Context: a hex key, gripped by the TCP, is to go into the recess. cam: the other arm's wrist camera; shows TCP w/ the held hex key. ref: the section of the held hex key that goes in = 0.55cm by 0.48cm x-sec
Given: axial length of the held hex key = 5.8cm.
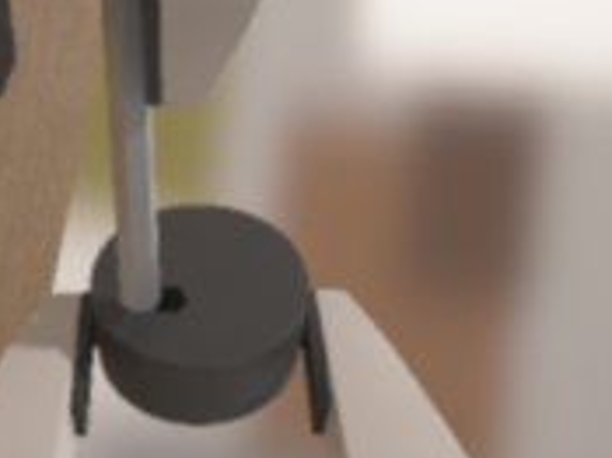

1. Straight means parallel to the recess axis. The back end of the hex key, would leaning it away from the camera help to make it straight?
No
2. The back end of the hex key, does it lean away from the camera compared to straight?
Yes
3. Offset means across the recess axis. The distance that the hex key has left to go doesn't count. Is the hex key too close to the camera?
Yes.
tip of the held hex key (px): [140, 301]
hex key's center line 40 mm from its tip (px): [126, 41]
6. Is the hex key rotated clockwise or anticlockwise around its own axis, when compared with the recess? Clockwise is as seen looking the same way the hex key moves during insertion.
anticlockwise
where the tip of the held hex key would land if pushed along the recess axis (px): [141, 313]
